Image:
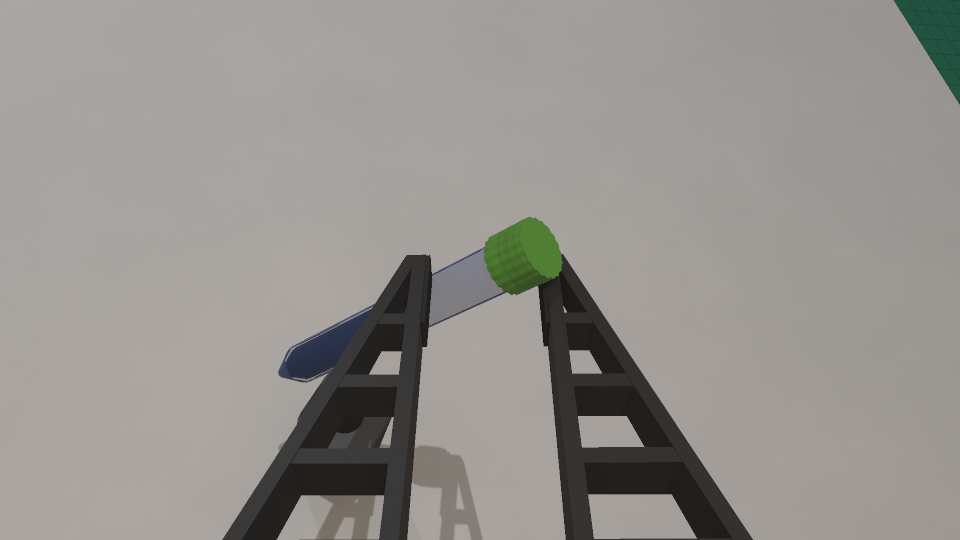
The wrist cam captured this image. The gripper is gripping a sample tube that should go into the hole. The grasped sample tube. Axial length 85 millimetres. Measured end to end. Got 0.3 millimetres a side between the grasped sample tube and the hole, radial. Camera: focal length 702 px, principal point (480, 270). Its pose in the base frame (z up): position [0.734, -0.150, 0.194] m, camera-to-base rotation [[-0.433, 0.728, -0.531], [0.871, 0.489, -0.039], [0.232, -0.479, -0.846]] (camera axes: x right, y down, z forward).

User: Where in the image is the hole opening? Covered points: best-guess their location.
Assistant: (344, 414)

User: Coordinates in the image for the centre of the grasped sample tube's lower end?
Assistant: (282, 372)

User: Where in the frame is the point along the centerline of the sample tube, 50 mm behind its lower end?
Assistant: (413, 309)

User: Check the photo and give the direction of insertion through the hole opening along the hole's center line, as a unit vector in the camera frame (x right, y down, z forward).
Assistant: [-0.23, 0.48, 0.85]

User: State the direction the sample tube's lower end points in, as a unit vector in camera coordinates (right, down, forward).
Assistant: [-0.72, 0.36, 0.59]

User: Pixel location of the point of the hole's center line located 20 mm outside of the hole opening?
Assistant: (350, 390)

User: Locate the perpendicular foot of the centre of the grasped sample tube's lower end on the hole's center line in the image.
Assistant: (349, 396)

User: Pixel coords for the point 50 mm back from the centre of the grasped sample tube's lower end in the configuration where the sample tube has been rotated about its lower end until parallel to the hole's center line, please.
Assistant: (280, 281)

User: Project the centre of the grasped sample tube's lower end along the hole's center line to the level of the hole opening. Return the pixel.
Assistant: (282, 393)

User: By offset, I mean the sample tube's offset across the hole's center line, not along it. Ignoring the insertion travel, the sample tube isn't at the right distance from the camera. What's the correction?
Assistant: Bring it closer to the camera.

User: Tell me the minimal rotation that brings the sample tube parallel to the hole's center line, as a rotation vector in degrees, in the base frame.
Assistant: [29, 16, 0]

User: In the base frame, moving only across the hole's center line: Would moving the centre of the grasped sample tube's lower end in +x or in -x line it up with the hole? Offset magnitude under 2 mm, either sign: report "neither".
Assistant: -x

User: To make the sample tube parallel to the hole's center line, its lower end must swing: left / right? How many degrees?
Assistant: Right, 33°

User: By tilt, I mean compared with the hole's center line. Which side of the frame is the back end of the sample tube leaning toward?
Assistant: Right

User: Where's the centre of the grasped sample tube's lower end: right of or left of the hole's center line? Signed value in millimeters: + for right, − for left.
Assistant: -17

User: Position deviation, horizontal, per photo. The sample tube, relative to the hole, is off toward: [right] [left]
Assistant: Left
